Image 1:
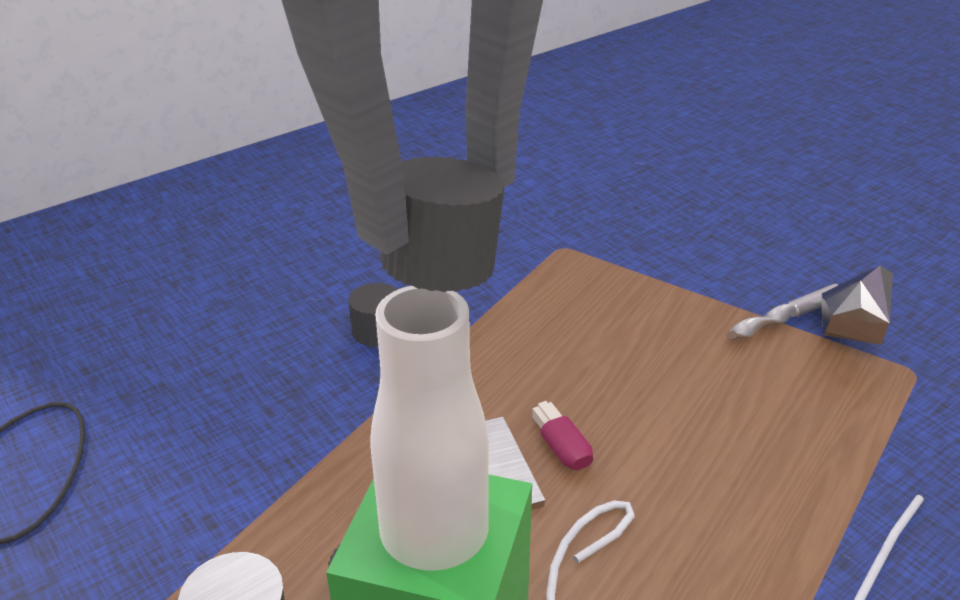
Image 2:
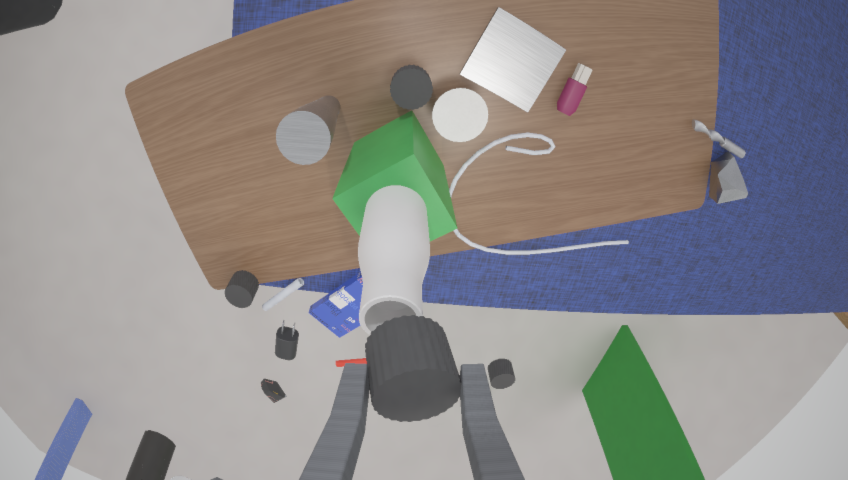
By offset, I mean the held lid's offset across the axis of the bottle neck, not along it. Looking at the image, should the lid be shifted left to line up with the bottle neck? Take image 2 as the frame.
Yes
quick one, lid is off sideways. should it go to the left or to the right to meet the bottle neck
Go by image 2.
to the left
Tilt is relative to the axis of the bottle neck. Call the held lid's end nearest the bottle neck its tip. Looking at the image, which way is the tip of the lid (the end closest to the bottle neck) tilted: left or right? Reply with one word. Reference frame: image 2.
left
